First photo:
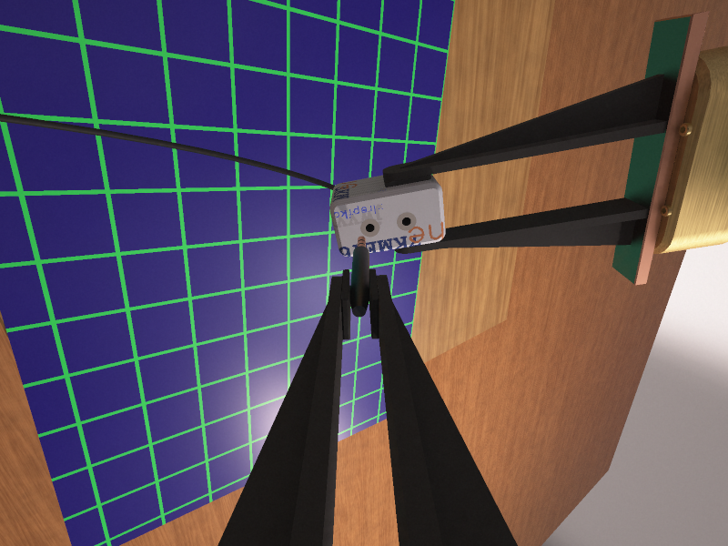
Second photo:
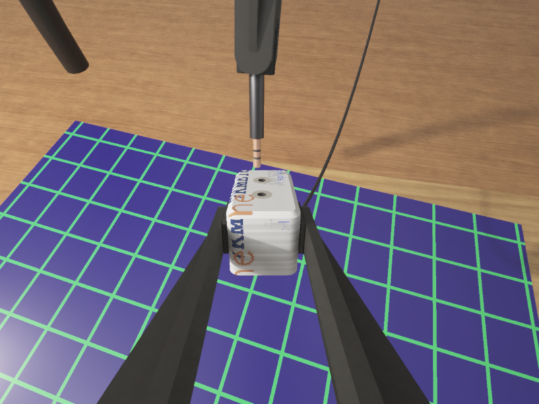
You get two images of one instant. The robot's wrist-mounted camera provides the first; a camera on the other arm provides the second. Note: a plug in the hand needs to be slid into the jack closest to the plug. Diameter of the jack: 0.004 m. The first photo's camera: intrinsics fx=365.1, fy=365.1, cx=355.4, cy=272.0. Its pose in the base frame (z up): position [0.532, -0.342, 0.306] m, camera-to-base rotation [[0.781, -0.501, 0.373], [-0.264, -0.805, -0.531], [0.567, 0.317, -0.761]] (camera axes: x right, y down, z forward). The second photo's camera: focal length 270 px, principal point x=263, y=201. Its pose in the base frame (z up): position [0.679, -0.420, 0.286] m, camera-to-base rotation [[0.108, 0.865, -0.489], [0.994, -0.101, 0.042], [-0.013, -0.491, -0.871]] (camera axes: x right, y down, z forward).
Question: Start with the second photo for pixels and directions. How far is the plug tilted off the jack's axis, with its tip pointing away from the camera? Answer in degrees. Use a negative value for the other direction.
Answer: -2

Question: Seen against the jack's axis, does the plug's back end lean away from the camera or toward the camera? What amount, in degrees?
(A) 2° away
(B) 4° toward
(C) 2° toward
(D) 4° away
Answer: A

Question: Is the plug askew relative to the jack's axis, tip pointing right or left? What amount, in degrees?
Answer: 0°

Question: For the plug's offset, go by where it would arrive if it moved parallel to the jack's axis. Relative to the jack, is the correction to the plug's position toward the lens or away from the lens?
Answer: Toward the lens

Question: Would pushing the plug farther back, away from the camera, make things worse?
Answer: Yes

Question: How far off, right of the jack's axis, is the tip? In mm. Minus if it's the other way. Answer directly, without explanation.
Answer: -2
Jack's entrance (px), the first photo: x=370, y=228
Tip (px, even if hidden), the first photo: x=361, y=239
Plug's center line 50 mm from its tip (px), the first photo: x=359, y=302
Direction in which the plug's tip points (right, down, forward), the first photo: [0.03, -0.49, 0.87]
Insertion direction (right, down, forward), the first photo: [0.00, -0.49, 0.87]
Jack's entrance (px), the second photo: x=262, y=180
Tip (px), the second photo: x=257, y=167
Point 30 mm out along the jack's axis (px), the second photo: x=261, y=114
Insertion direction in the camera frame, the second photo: [0.00, 0.90, 0.43]
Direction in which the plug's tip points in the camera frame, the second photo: [-0.01, 0.91, 0.41]
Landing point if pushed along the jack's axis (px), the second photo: x=257, y=177
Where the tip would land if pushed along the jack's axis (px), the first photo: x=361, y=234
